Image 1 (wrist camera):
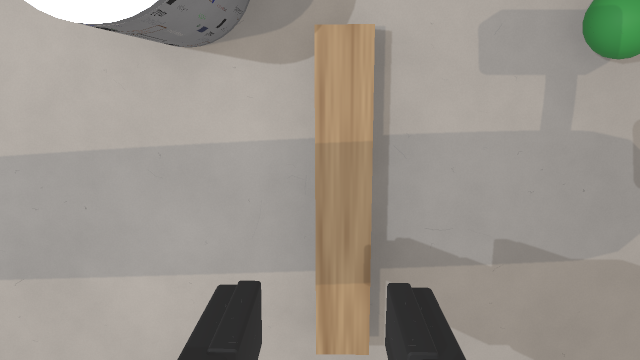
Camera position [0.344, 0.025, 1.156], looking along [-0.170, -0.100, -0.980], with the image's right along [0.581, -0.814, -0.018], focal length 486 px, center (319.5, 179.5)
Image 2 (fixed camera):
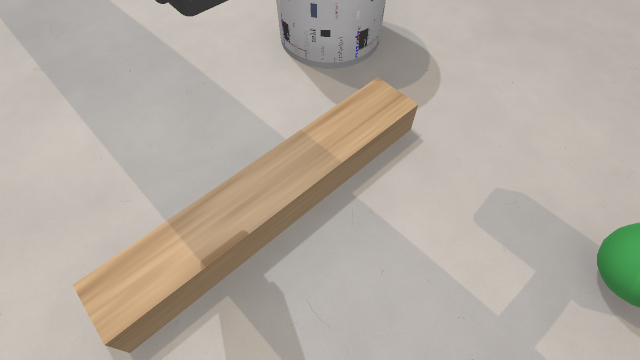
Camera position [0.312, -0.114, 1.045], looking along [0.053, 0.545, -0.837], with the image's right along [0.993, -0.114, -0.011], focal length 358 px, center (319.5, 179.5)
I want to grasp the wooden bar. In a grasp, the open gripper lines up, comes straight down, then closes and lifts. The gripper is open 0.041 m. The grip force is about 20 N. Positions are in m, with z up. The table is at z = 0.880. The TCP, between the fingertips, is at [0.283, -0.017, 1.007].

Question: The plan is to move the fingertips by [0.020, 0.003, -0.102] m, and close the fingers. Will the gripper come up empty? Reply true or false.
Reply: true
